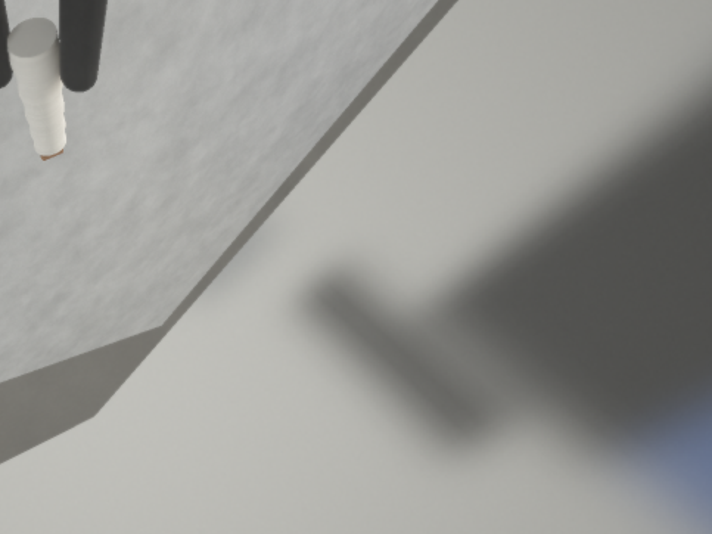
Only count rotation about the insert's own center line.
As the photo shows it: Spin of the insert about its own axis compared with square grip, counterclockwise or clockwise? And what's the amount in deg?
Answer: counterclockwise, 24 degrees

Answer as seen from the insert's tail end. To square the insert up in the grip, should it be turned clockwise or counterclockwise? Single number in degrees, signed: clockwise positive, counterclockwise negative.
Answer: 24

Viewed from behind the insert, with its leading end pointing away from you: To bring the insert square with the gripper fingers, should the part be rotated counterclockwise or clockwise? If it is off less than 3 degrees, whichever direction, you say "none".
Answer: clockwise
